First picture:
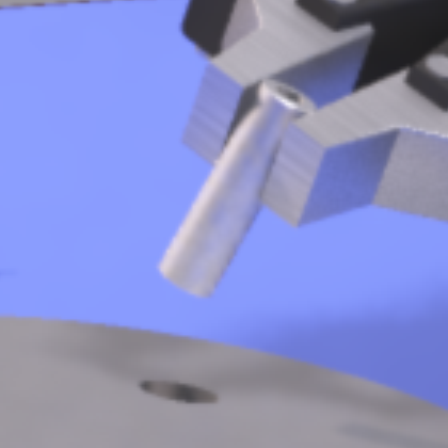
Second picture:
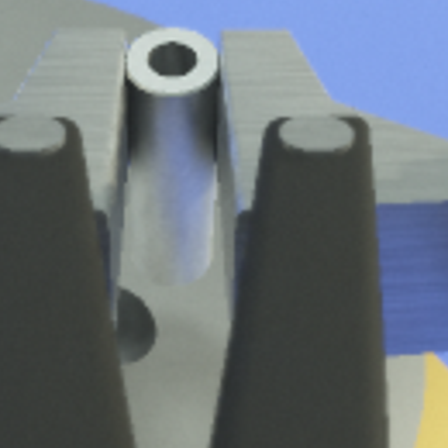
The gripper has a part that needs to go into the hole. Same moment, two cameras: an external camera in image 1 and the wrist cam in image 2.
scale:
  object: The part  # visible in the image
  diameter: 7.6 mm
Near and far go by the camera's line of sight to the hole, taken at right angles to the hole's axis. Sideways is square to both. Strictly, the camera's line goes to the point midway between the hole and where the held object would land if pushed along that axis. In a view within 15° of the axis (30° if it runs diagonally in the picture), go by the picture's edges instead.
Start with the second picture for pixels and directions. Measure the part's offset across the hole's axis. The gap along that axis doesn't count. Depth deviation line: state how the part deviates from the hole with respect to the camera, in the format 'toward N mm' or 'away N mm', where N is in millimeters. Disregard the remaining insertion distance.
away 1.0 mm
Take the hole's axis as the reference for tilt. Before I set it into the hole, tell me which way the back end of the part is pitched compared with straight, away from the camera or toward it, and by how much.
Toward the camera by 10.6°
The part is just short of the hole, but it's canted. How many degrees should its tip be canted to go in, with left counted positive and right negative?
+17.6°
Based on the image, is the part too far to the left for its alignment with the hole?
No
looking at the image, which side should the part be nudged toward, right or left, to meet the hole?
left
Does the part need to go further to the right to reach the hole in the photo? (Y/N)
N
